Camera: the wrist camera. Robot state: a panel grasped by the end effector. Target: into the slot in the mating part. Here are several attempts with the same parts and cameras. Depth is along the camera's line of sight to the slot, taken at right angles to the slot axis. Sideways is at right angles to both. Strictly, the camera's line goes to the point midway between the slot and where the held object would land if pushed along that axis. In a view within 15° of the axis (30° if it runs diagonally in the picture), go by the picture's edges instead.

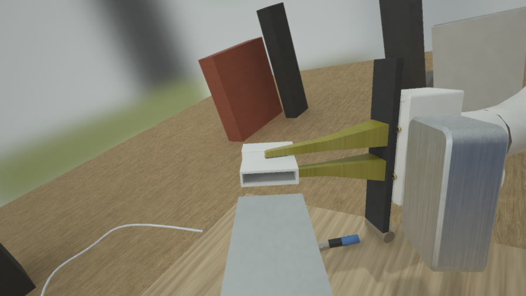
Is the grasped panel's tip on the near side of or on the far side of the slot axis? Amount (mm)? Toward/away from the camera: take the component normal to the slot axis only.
0.0 mm

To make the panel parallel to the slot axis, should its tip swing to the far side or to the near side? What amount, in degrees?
0°

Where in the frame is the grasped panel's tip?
(270, 200)

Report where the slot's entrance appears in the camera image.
(269, 177)

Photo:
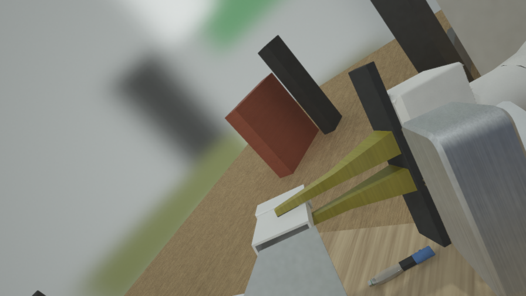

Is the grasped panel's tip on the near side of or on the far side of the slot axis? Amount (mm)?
4.3 mm to the near side

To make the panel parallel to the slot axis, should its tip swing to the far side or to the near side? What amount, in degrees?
15° to the near side

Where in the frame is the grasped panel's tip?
(289, 244)

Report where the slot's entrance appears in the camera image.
(283, 240)

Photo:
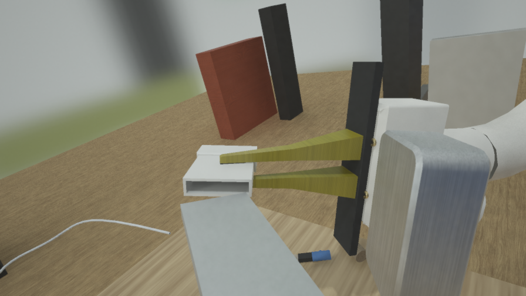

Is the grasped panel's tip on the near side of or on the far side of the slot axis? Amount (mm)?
3.2 mm to the far side

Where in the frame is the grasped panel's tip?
(214, 203)

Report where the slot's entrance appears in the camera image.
(217, 187)

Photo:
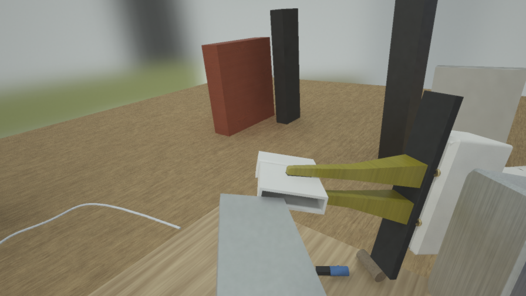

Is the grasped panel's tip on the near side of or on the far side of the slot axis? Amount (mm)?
2.4 mm to the near side

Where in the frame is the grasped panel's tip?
(251, 201)

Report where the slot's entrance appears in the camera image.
(292, 201)

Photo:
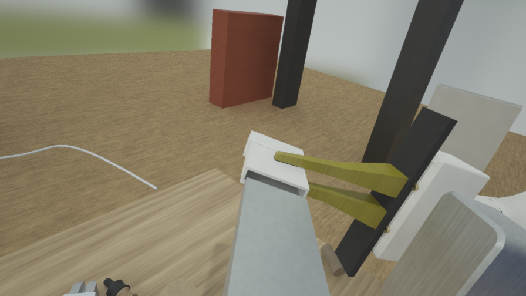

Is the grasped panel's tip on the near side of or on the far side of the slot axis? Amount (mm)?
0.2 mm to the far side

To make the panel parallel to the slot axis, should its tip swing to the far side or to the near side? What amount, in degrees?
0°

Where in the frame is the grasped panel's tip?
(274, 193)

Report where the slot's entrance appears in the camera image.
(274, 185)

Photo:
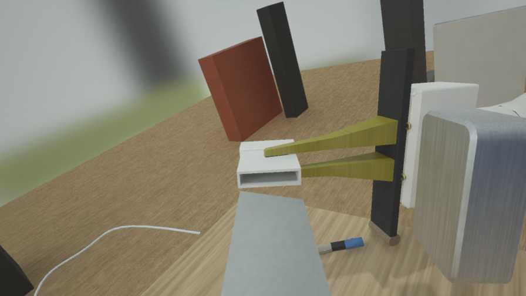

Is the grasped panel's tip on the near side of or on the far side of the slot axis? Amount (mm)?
5.0 mm to the far side

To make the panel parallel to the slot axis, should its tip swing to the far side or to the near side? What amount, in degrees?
0°

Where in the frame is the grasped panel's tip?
(270, 200)

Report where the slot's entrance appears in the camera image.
(269, 178)
